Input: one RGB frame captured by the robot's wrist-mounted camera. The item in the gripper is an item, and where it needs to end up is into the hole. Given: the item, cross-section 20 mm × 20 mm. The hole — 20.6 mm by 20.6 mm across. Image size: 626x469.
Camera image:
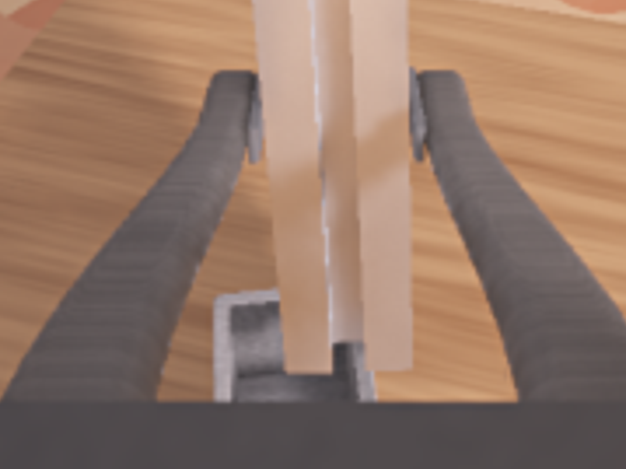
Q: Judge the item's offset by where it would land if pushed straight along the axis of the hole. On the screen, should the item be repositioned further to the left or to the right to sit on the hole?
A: It should be repositioned further to the left.
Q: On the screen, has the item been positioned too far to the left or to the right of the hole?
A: It has been positioned too far to the right.
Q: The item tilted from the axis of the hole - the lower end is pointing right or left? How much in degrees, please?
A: right, 1 degree
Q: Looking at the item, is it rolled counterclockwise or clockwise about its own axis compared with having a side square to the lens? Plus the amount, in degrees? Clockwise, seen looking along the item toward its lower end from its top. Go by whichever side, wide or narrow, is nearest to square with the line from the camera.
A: clockwise, 2 degrees
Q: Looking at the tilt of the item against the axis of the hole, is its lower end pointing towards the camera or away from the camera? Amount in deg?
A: towards, 3 degrees
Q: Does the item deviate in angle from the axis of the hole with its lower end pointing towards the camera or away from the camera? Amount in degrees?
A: towards, 3 degrees
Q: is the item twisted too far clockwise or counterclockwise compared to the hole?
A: clockwise
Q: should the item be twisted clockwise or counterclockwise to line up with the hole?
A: counterclockwise
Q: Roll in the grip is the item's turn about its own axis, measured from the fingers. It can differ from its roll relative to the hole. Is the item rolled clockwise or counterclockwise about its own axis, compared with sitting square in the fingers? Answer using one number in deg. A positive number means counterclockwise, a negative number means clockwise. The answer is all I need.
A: 0
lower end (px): (348, 319)
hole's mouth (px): (291, 350)
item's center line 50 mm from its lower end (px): (336, 79)
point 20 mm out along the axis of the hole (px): (286, 269)
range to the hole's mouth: 20.9 cm
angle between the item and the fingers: 73 degrees
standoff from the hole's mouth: 7 mm
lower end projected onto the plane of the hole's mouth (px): (349, 345)
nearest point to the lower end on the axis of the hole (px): (289, 325)
